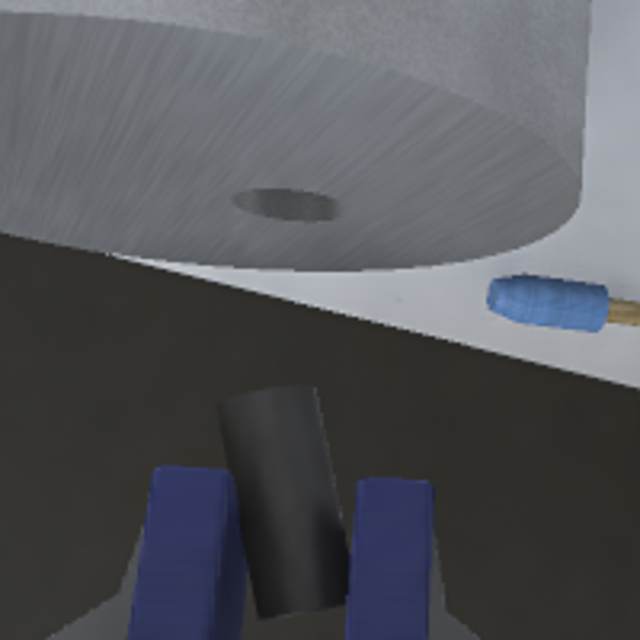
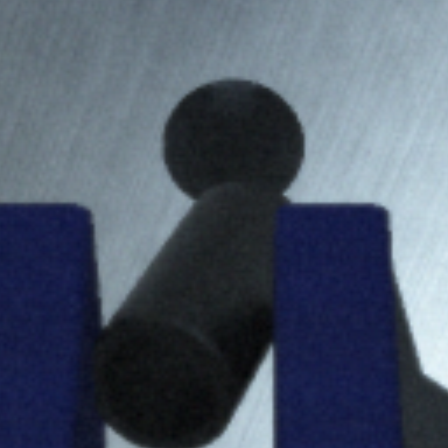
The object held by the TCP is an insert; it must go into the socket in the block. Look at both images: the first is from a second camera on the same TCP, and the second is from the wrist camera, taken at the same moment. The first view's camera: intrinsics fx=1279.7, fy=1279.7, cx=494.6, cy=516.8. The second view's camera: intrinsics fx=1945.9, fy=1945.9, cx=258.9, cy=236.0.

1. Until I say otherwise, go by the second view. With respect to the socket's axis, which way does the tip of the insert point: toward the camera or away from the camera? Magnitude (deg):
toward, 1°
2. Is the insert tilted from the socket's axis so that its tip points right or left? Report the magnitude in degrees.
right, 15°
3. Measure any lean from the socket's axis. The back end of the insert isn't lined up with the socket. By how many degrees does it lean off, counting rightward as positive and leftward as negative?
-15°
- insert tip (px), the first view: [265, 397]
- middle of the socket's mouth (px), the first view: [290, 205]
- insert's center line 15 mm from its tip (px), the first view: [298, 558]
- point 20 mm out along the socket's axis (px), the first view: [278, 421]
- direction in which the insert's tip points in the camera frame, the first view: [-0.20, -0.98, 0.03]
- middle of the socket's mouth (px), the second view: [233, 146]
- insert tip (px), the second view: [248, 244]
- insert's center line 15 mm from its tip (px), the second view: [183, 347]
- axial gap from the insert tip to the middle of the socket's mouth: 17.9 mm
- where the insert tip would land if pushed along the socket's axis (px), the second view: [249, 146]
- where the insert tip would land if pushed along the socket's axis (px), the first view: [277, 204]
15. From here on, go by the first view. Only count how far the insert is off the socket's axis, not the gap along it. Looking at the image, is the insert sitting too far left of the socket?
Yes
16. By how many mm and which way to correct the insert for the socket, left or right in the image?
1.2 mm right
